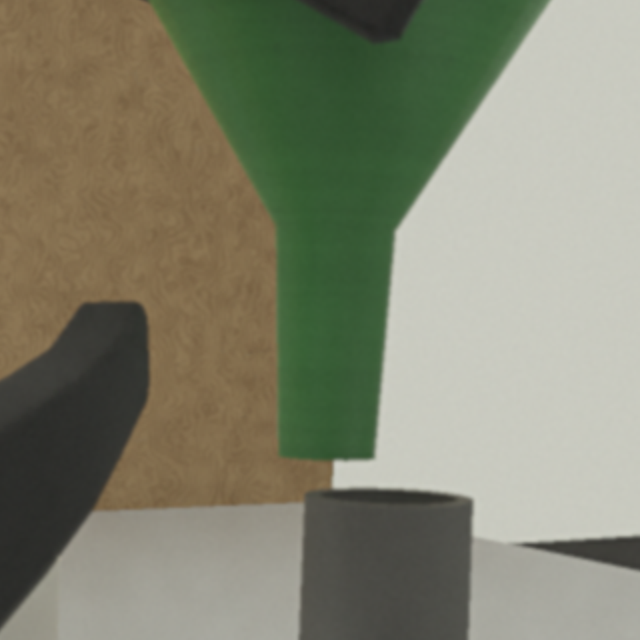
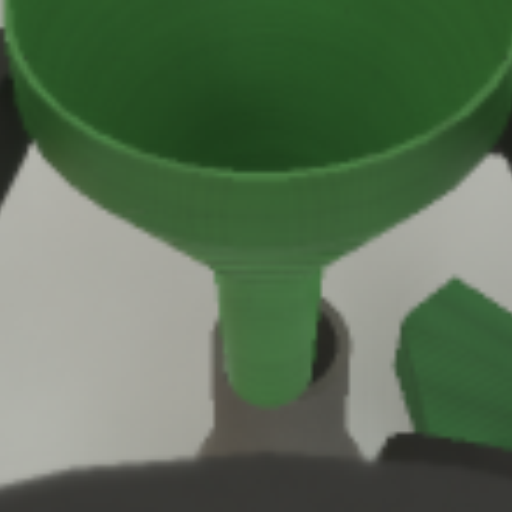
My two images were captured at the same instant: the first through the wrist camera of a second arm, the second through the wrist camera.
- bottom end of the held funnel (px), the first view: (326, 457)
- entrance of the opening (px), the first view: (389, 496)
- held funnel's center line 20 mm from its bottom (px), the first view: (333, 285)
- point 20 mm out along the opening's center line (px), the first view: (395, 322)
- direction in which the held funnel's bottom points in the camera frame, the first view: [-0.04, 1.00, -0.07]
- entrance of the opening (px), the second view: (280, 342)
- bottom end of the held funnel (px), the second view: (269, 370)
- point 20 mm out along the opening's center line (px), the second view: (281, 251)
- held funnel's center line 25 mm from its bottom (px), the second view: (268, 251)
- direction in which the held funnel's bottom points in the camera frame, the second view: [0.00, 0.76, 0.64]
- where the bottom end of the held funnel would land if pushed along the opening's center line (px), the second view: (269, 388)
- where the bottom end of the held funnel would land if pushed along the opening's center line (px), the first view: (325, 493)

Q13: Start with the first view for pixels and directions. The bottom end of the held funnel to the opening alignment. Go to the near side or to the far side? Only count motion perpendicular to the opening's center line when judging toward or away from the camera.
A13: near side

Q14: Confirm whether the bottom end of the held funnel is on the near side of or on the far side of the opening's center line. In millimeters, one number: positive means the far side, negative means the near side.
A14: +1.5

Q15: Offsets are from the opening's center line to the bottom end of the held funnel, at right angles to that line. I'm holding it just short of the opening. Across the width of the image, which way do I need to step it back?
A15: To the right.

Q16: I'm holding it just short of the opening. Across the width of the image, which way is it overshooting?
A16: To the left.
